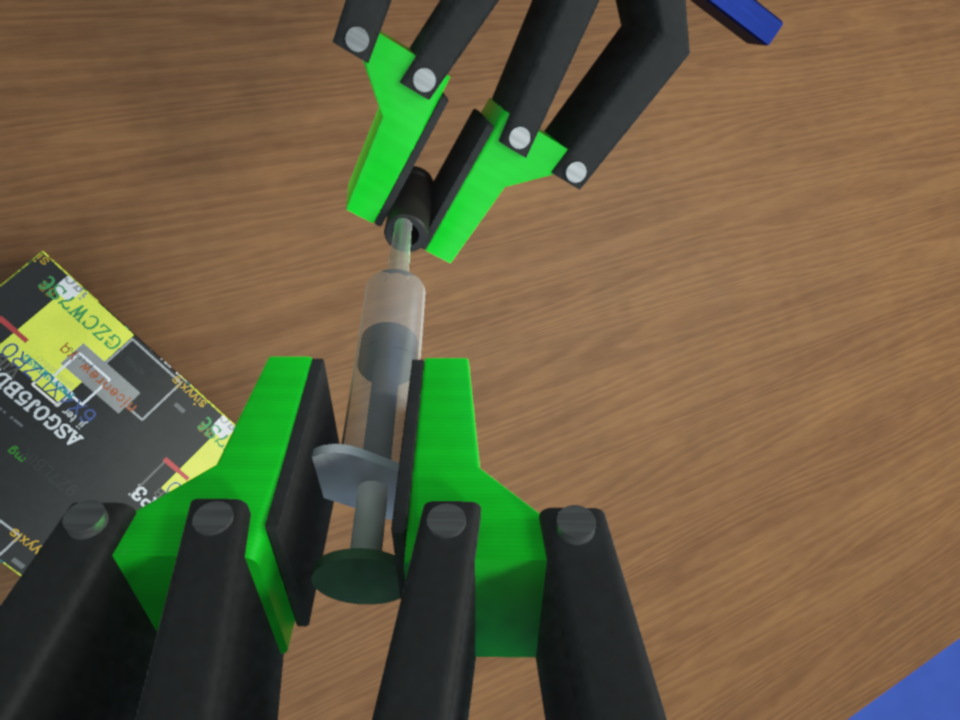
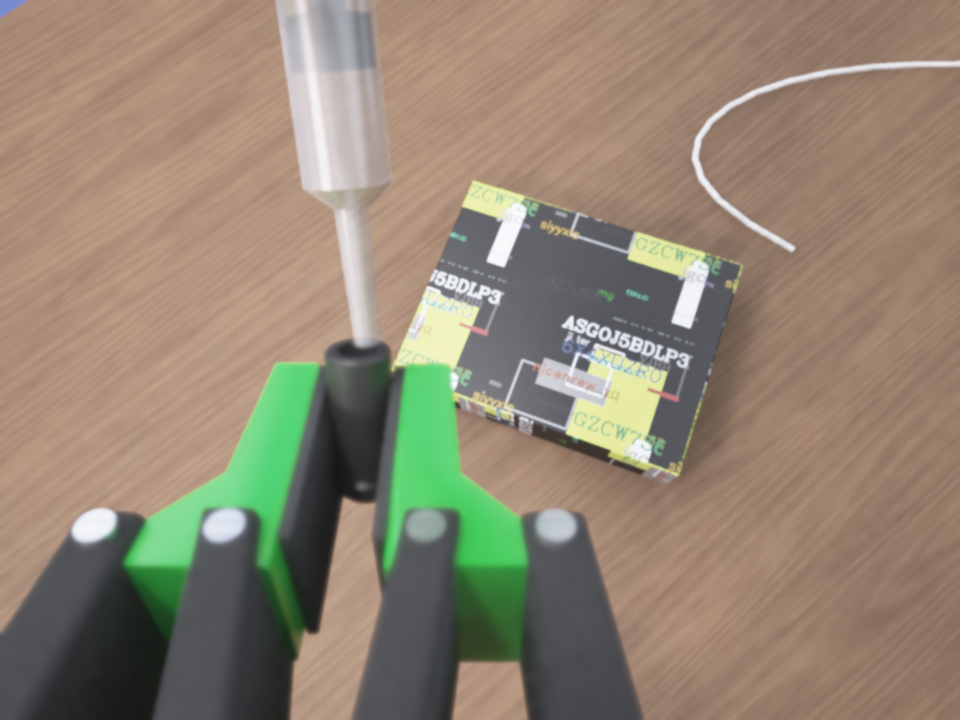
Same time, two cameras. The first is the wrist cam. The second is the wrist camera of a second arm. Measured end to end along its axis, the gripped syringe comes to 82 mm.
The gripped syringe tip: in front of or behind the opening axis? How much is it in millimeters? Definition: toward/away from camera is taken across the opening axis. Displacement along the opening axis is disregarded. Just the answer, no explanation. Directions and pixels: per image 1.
in front, 3.9 mm
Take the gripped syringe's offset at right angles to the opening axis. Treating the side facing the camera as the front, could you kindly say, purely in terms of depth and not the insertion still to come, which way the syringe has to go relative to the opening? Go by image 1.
Toward the back
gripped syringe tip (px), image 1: [403, 224]
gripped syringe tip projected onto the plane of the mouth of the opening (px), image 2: [368, 358]
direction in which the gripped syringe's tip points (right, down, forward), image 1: [0.00, -0.73, 0.68]
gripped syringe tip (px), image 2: [367, 342]
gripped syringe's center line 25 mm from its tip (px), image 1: [394, 303]
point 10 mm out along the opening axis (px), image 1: [401, 259]
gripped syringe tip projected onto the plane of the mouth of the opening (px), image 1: [404, 218]
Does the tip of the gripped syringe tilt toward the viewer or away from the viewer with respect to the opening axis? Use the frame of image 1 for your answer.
toward
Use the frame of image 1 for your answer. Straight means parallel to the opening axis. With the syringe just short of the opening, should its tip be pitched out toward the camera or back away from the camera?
Back away from the camera
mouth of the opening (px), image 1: [405, 234]
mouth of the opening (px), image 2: [357, 349]
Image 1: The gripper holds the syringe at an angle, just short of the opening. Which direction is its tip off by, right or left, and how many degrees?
Left, 2 degrees
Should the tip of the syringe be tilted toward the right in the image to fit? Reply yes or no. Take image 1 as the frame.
yes
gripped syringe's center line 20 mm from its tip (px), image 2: [349, 197]
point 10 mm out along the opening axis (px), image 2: [352, 283]
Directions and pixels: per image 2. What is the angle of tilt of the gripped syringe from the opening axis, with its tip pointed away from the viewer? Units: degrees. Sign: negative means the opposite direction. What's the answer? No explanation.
-5
